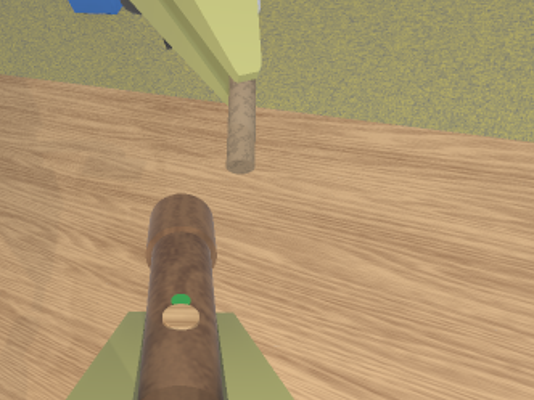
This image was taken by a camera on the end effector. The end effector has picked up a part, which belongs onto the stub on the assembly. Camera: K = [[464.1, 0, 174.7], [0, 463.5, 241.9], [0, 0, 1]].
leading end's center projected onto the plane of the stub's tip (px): [183, 199]
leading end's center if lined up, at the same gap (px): [239, 192]
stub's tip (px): [240, 167]
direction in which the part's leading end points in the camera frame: [0.01, -0.55, 0.84]
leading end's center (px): [181, 221]
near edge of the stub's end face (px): [241, 159]
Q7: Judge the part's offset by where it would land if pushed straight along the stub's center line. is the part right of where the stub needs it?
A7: no
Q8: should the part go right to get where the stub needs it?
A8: yes
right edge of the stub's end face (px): [254, 167]
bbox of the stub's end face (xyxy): [226, 159, 254, 174]
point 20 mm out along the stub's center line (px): [238, 243]
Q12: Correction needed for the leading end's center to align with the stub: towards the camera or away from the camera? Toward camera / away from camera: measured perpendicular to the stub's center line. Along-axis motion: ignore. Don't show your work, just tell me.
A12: towards
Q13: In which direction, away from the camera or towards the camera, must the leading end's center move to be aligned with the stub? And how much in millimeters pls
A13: towards, 18 mm
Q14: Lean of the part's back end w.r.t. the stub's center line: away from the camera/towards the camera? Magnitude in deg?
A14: towards, 35 deg
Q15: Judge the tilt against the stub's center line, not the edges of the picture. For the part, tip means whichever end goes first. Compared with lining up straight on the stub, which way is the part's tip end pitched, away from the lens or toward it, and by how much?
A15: Away from the lens, 35°
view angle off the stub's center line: 59 deg
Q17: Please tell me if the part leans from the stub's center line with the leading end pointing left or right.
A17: left
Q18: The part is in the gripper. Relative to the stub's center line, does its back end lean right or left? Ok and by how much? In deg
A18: right, 4 deg
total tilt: 36 deg
